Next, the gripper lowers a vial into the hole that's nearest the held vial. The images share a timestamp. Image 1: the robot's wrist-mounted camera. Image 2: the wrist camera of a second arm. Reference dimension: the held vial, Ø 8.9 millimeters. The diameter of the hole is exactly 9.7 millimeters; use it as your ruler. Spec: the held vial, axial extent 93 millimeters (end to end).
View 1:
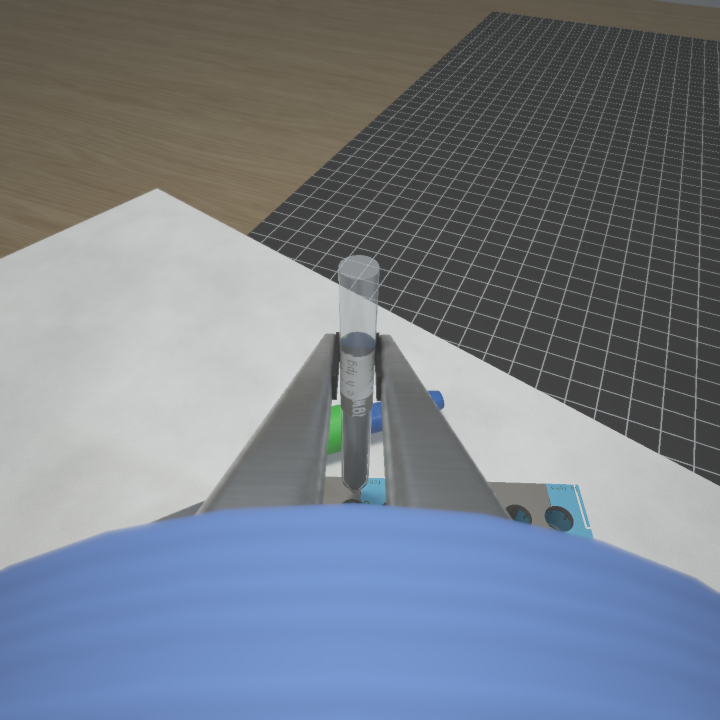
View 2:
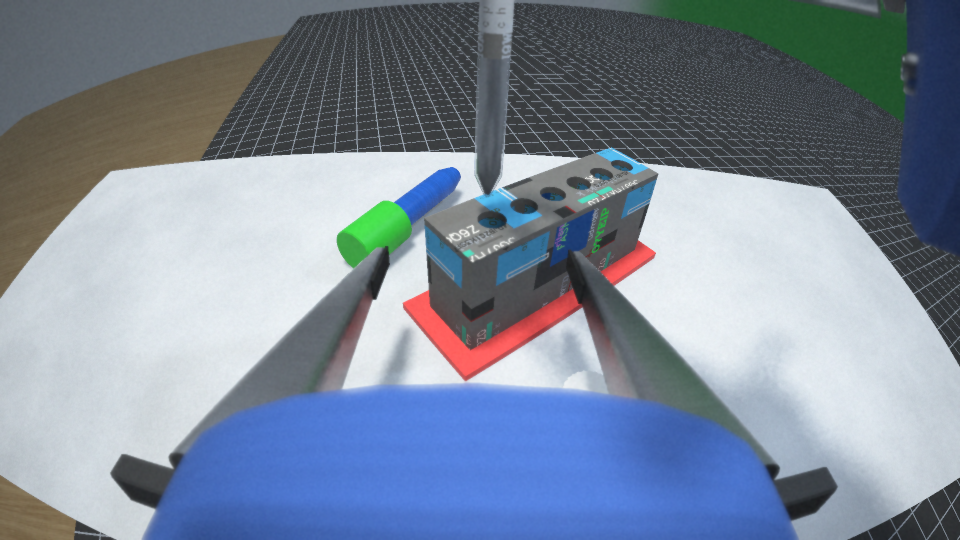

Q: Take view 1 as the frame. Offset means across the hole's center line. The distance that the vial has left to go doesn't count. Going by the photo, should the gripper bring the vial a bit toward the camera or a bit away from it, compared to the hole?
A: A bit toward the camera, 4.0 mm.
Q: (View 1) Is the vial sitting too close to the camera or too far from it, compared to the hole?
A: Too far
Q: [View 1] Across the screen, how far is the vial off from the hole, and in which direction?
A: 0.8 mm to the right
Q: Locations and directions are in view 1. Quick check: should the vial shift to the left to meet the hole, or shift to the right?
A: It should shift to the left.
